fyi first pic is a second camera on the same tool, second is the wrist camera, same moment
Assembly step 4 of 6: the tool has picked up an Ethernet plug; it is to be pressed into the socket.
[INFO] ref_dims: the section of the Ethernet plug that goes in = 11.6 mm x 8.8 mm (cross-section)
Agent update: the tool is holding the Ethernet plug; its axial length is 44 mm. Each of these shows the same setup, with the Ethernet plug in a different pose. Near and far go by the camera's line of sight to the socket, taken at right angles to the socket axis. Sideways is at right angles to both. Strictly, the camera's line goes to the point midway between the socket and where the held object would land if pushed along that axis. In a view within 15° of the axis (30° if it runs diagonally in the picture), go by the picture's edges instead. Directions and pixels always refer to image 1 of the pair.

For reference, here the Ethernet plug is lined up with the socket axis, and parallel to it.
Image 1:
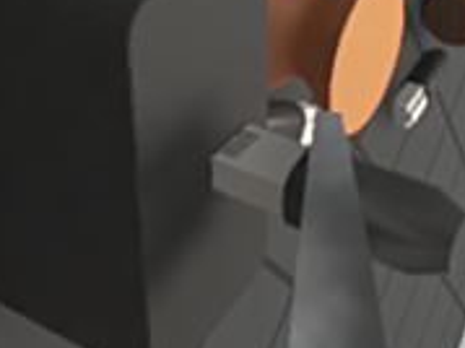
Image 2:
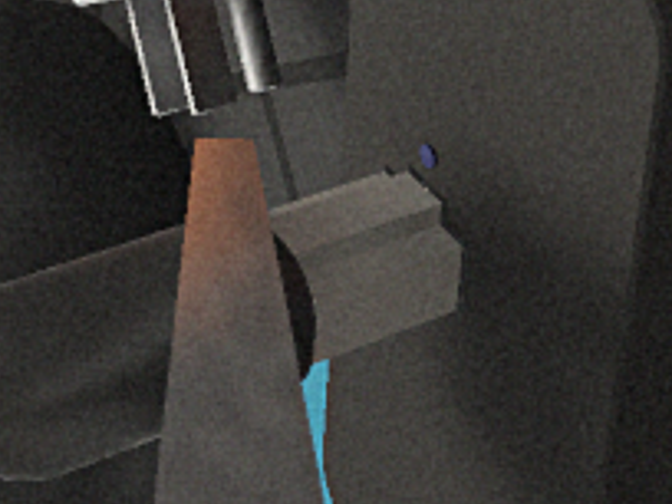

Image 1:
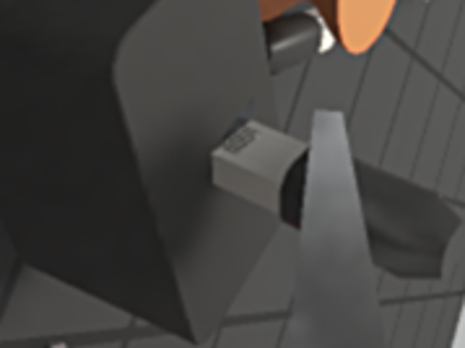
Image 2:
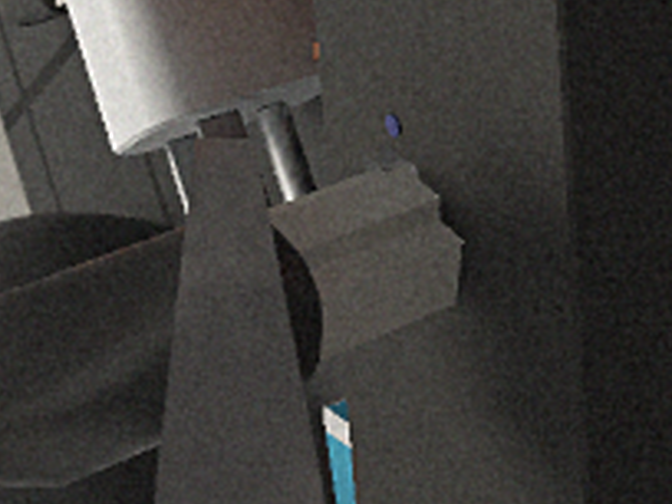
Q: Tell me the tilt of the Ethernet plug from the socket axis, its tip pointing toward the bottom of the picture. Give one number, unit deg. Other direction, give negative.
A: -4
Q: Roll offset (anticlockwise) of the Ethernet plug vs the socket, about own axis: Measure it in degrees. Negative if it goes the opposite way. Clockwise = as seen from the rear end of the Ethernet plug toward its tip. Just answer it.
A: -13
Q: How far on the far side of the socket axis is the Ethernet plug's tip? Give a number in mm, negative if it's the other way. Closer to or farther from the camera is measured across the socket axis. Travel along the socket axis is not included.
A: -2.1
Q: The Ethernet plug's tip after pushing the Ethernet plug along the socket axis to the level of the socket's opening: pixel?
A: [227, 149]
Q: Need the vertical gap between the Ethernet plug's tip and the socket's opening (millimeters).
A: 0.8

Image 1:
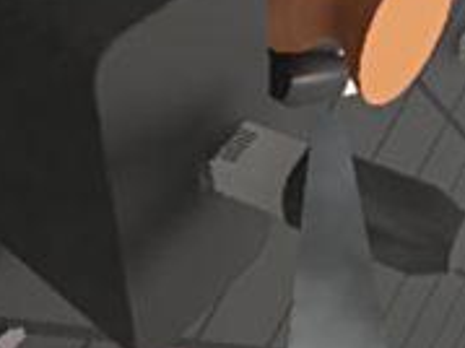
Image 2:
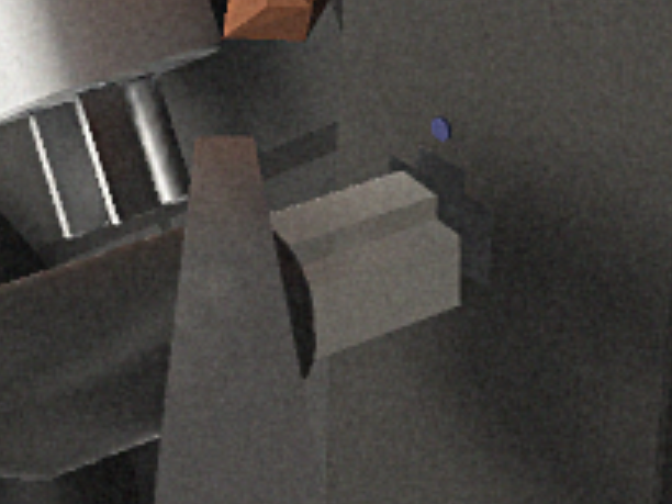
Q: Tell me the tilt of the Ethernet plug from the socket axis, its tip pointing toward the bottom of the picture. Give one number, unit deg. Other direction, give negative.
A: 10
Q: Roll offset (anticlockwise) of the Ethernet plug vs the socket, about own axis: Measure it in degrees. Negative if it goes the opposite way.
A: 0
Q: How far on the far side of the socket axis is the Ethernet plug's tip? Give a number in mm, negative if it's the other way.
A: -1.0
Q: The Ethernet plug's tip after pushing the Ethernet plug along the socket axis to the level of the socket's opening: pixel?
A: [224, 151]
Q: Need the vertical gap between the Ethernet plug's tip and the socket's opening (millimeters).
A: 1.3

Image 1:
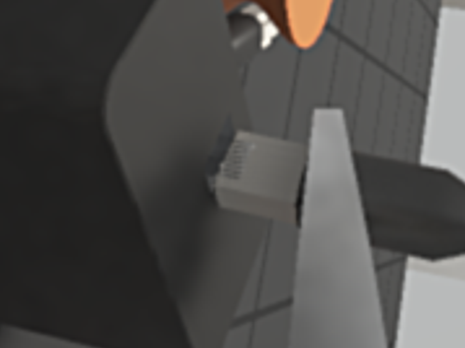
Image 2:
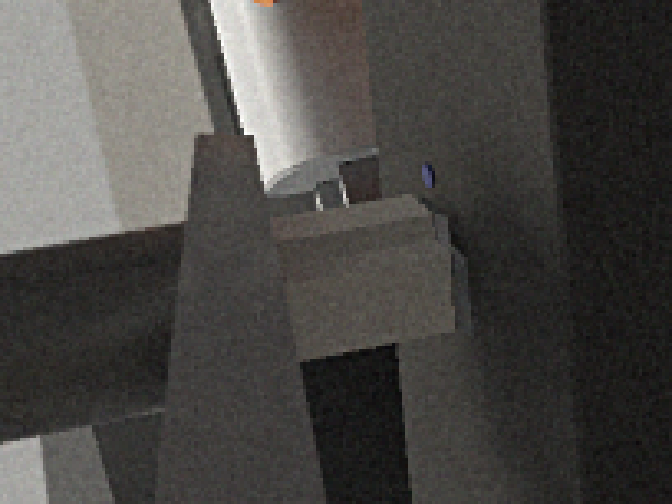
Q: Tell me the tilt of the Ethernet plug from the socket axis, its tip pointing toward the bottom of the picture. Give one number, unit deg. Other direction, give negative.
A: -2
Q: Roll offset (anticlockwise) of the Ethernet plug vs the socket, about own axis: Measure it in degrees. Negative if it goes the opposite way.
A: 2
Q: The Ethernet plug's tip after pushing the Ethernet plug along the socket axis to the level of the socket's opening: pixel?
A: [218, 166]
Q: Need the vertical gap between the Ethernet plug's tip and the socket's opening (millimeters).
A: 1.8

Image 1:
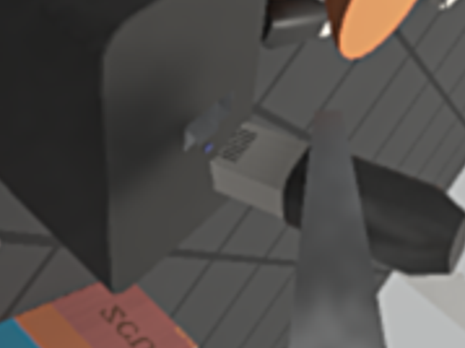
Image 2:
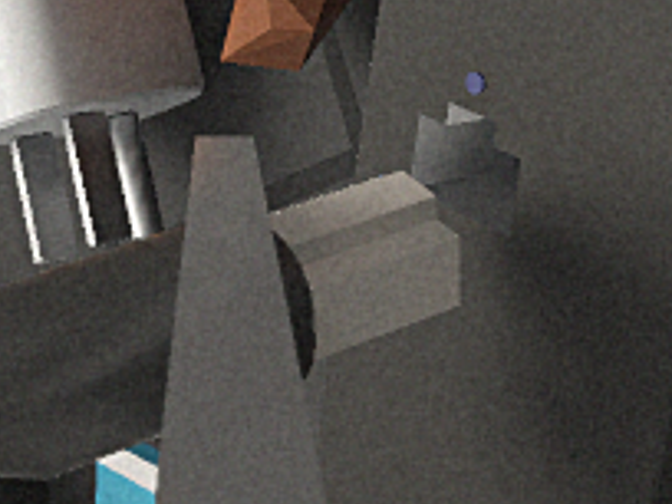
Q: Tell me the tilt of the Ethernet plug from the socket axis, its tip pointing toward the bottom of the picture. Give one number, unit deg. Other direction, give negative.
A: 16
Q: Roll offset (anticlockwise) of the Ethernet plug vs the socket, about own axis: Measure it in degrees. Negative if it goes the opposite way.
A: -3
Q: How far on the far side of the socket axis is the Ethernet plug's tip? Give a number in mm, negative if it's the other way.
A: -4.6
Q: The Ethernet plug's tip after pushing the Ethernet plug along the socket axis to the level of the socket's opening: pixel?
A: [193, 123]
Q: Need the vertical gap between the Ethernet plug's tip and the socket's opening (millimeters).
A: 9.6

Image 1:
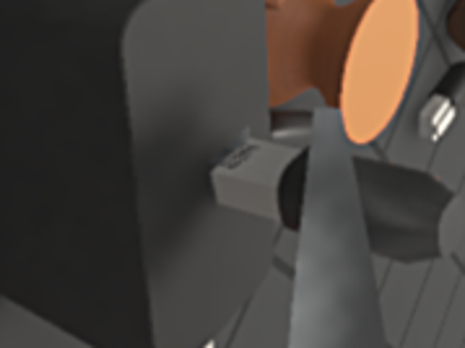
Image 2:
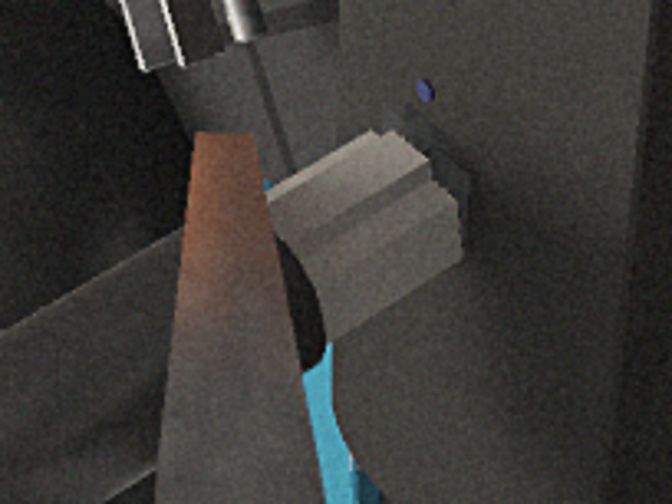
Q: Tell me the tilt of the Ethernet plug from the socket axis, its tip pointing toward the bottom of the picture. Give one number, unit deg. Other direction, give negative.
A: 6
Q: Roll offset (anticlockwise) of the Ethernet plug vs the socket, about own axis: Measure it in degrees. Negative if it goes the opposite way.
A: 0
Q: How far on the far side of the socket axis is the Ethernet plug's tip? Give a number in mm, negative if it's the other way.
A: -1.4
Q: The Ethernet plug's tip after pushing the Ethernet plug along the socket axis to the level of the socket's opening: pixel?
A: [223, 165]
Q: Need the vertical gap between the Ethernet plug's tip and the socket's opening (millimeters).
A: 2.2
